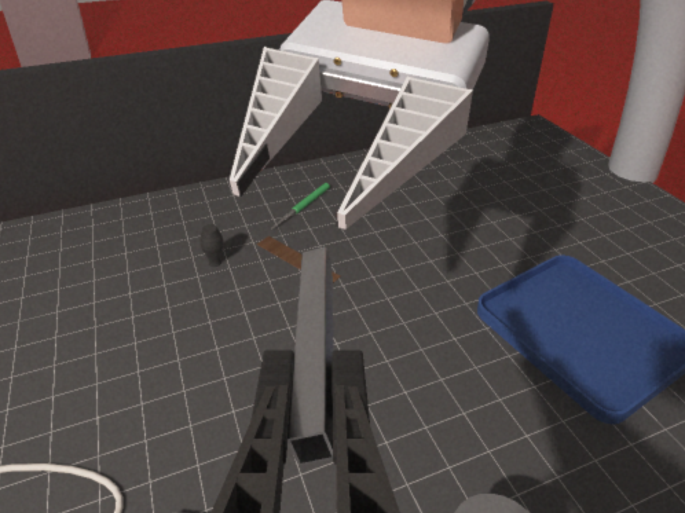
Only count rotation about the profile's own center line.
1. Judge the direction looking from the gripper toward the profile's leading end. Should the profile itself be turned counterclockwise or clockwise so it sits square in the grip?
clockwise
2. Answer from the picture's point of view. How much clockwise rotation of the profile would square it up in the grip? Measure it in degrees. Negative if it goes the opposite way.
16
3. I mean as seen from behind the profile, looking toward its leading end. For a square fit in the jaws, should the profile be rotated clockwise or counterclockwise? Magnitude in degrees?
clockwise, 16°
